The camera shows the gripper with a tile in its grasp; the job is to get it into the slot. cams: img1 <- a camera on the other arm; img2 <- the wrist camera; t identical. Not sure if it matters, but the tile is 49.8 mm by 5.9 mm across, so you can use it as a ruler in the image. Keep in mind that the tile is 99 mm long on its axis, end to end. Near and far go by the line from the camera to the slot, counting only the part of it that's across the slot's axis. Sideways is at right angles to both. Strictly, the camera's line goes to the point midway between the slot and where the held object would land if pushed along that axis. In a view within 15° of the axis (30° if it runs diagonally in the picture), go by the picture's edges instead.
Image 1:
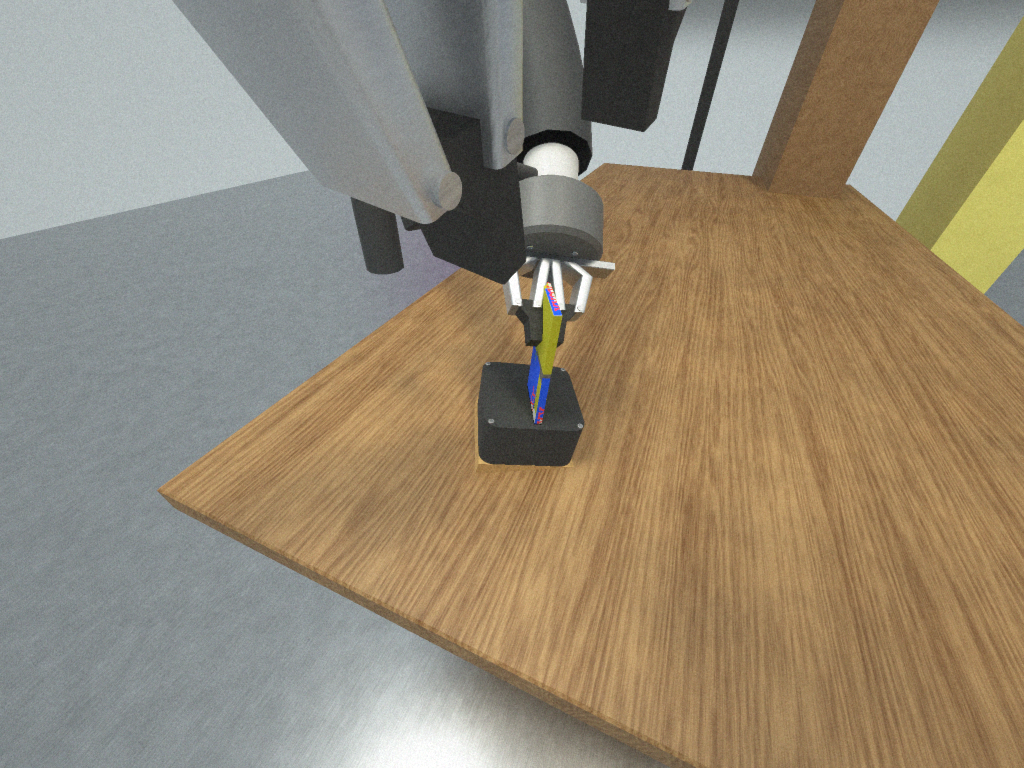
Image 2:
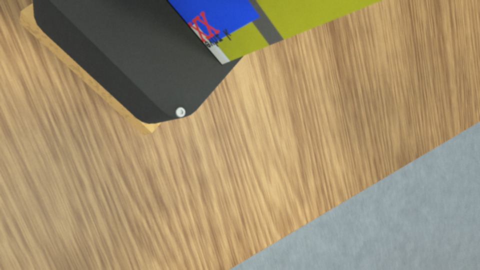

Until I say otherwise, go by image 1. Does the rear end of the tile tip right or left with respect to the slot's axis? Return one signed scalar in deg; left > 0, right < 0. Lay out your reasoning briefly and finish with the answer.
Leading end at (534, 403)
50 mm back along its center line: (542, 355)
If it were straight, that would be at (546, 355)
The difference has a component of 4.2 px left
At about 1.29 px/mm, that's 4.2 / 1.29 = 3.3 mm
Its rear end leans asin(3.3 / 50) = 4° that way, so its leading end points right
Answer: 4
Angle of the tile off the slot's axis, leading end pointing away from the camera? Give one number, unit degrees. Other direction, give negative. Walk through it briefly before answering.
If it were straight, the tile would be seen about 50° from end-on
It's seen about 49° from end-on
Its rear end leans 50 - 49 = 1° towards the camera, so its leading end points away from the camera
Answer: 1
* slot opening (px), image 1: (534, 403)
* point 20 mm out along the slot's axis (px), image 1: (538, 385)
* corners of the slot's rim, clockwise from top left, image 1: (527, 384), (533, 385), (541, 424), (534, 424)
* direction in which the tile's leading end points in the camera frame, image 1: [-0.10, 0.77, 0.63]
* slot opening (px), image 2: (192, 22)
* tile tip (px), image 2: (193, 21)
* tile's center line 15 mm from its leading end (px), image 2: (205, 11)
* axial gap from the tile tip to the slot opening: 0.5 mm
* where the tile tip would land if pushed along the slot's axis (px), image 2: (192, 22)
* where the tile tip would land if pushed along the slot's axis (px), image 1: (534, 403)
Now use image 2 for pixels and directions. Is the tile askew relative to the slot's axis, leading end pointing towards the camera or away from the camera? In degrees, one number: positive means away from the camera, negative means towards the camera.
4
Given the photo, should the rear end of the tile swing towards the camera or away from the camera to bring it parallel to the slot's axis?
away
